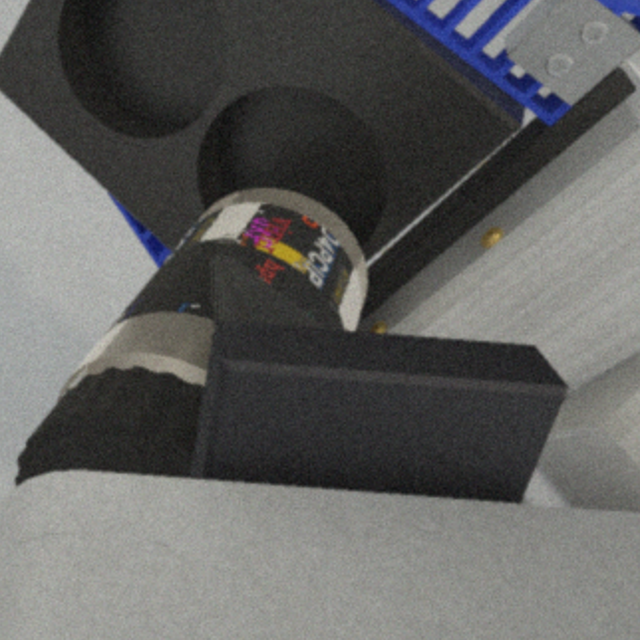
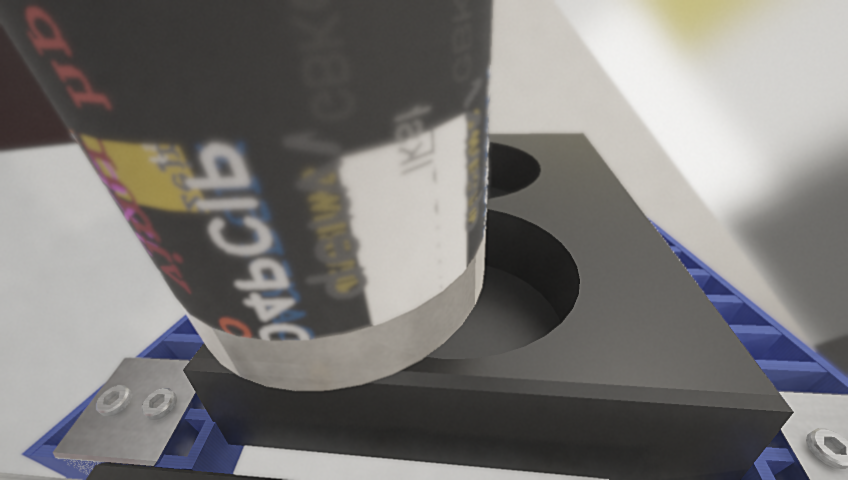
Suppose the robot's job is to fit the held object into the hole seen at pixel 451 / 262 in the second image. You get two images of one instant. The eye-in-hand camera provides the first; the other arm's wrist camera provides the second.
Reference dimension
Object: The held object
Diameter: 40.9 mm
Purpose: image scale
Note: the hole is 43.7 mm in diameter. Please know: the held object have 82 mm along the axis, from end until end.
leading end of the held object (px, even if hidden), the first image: (275, 267)
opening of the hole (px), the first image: (286, 181)
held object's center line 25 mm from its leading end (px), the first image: (244, 323)
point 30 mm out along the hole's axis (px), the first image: (242, 229)
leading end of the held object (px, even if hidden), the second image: (348, 276)
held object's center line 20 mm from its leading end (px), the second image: (318, 155)
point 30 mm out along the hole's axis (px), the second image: (450, 88)
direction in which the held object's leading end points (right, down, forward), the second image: [0.07, 0.80, 0.60]
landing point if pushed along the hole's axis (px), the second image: (353, 302)
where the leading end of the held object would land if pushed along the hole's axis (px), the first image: (282, 258)
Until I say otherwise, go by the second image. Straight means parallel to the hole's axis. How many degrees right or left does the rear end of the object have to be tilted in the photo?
2° right.
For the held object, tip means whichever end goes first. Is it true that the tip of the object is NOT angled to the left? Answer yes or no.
yes
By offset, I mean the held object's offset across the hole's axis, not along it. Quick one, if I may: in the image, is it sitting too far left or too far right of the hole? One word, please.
left
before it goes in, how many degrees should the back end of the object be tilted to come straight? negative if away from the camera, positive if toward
-4°
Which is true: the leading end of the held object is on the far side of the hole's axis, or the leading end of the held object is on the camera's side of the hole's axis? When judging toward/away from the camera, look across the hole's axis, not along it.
camera's side
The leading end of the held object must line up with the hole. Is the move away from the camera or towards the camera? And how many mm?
8.2 mm away
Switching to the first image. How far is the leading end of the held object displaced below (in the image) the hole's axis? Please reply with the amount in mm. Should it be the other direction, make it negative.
19.1
